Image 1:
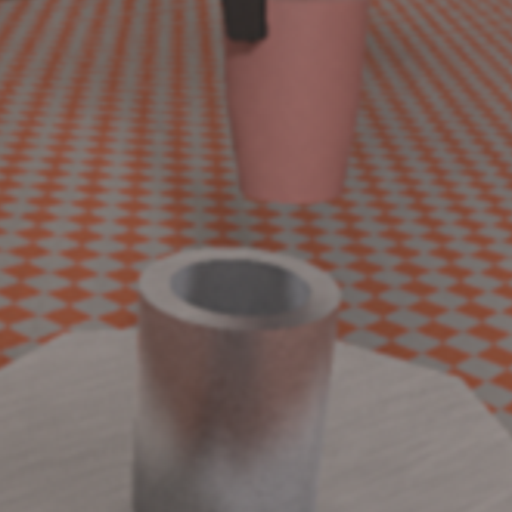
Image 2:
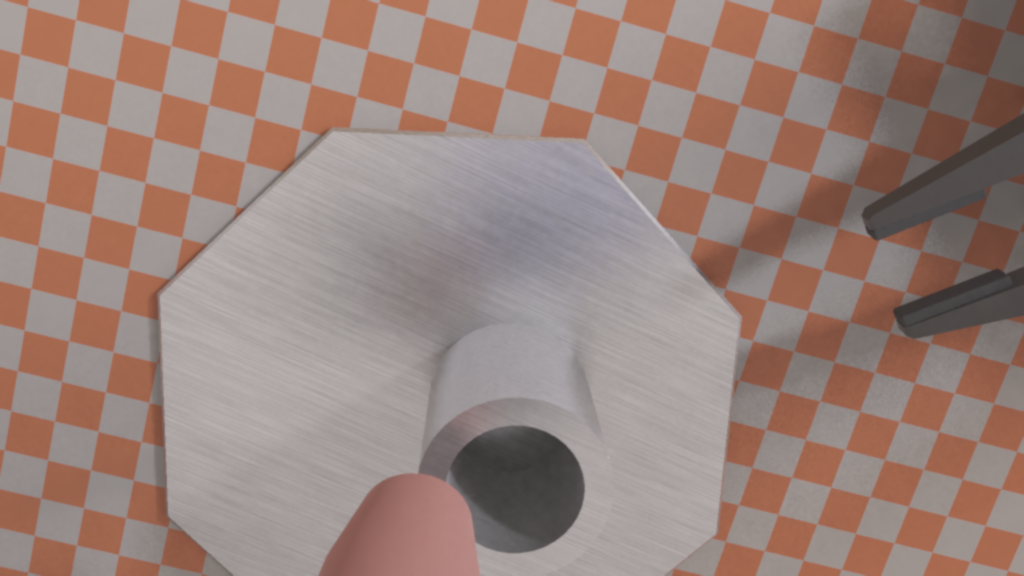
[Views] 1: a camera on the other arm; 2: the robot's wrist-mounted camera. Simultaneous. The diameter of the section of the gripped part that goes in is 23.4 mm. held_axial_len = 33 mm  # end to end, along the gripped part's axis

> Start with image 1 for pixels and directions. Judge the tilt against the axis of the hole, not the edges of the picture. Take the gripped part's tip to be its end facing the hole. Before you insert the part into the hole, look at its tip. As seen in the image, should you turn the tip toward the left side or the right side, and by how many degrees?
The left side, 4 degrees
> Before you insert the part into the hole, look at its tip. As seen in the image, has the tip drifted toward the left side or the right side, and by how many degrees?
The right side, 4 degrees
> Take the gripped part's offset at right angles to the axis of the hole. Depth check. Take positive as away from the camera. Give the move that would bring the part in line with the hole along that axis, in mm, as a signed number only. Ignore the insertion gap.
-14.5
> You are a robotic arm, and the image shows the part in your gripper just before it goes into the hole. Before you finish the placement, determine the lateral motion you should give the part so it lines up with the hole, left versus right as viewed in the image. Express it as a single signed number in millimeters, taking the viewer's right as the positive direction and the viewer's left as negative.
-7.3 mm
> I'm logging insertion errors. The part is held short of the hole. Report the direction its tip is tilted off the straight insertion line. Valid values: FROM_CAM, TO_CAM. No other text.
TO_CAM
